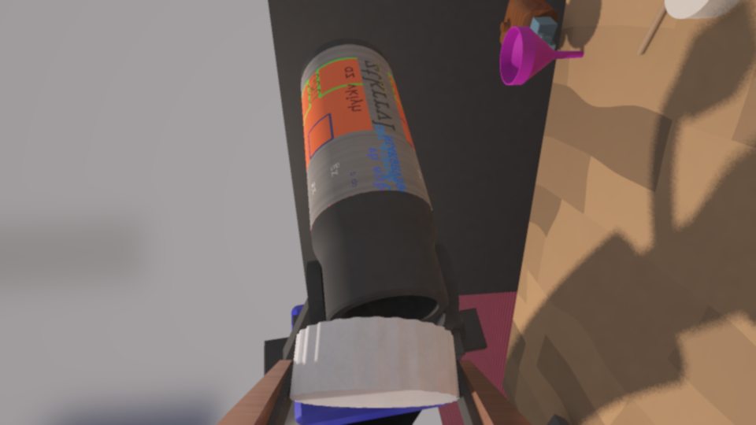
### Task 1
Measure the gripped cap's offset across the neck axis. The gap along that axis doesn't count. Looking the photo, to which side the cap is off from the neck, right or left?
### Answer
Left
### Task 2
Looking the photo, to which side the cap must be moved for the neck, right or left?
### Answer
Right
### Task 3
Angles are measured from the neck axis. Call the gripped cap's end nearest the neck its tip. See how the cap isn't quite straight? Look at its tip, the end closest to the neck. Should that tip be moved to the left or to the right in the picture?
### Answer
Left
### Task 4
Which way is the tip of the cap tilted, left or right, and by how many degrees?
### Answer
Right, 9 degrees
